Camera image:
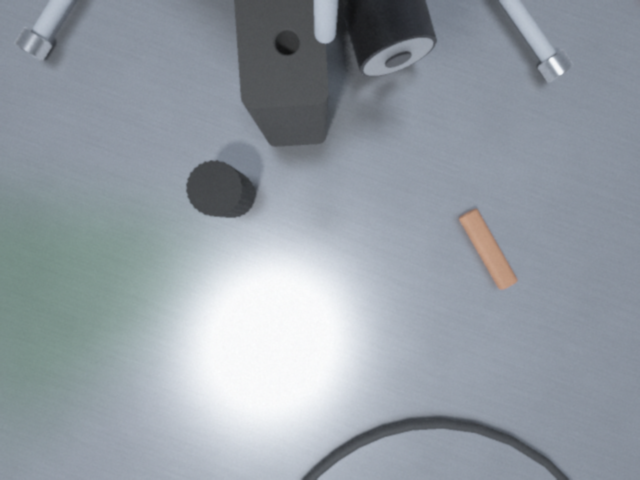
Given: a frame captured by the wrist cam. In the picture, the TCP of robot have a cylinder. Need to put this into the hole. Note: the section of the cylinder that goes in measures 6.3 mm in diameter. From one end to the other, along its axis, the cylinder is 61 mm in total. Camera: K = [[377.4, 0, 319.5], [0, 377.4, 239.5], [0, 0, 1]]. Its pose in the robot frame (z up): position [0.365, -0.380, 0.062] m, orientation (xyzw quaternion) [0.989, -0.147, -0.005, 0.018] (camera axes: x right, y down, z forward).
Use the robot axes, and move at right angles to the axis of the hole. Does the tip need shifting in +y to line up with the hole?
yes

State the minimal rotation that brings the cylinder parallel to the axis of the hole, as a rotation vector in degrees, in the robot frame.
[3, -1, 0]

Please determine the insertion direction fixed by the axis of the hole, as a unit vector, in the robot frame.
[0.00, 0.00, -1.00]

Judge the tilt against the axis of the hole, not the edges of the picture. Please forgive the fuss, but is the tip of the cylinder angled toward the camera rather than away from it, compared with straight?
Yes

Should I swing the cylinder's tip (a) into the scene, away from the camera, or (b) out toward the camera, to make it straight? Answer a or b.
a

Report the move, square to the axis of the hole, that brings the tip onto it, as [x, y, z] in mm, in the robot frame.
[-11.5, 3.0, 0.0]

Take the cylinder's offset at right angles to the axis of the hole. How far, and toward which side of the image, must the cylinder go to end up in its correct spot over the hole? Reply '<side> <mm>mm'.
left 11.9mm

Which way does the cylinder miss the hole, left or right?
right

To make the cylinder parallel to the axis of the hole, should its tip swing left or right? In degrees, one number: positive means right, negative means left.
1

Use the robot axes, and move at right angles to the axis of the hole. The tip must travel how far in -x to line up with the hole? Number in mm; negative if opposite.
11.5

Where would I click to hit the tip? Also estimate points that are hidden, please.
(325, 34)

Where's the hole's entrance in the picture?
(287, 41)

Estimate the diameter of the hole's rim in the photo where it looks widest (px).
25 px

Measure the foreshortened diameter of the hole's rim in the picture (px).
25 px

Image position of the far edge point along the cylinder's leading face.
(324, 26)

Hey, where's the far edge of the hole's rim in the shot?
(285, 29)

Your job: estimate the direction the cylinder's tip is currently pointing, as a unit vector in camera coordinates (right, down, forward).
[0.00, 0.02, 1.00]

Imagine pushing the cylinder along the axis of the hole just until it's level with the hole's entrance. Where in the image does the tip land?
(324, 40)

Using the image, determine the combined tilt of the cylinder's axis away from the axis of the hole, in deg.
3°
